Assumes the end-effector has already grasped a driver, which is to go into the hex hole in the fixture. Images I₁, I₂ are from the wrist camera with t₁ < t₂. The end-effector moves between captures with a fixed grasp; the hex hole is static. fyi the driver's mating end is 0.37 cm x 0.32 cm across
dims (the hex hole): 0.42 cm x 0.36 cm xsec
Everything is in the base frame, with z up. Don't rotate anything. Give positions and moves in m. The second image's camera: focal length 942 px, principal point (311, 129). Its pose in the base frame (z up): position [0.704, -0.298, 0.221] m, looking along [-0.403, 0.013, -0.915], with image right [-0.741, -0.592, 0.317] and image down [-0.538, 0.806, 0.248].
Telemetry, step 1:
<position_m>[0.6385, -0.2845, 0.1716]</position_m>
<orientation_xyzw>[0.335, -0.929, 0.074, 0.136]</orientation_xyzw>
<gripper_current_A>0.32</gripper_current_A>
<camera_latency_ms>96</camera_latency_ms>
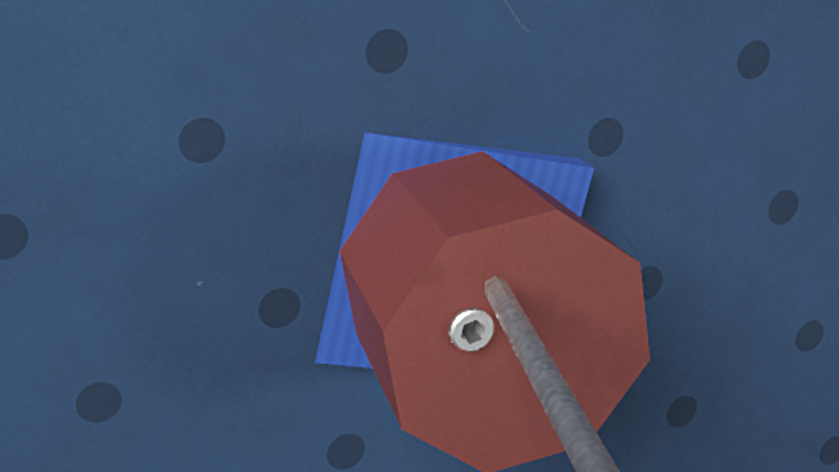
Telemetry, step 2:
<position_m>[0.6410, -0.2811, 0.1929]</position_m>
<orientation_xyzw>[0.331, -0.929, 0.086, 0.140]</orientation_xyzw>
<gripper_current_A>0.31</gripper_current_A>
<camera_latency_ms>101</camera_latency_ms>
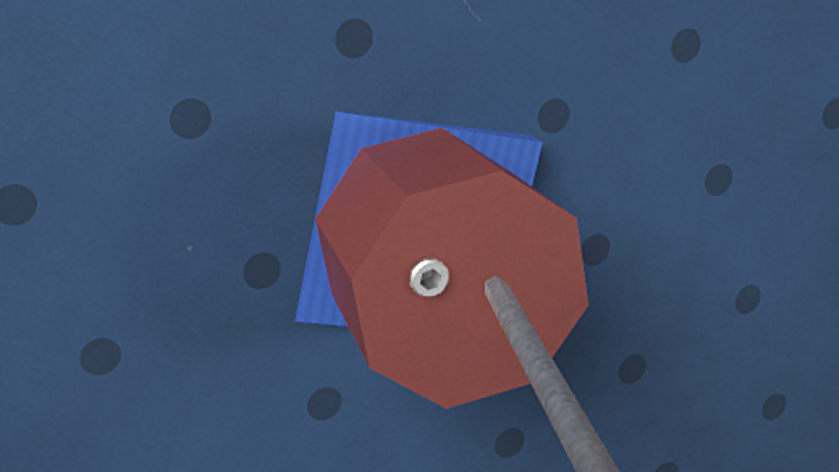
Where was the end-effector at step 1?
[0.6385, -0.2845, 0.1716]
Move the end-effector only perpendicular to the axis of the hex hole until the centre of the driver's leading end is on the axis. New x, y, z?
[0.6366, -0.2729, 0.1929]
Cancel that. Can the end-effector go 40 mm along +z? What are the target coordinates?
[0.6410, -0.2811, 0.2329]
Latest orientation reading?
[0.331, -0.929, 0.086, 0.140]
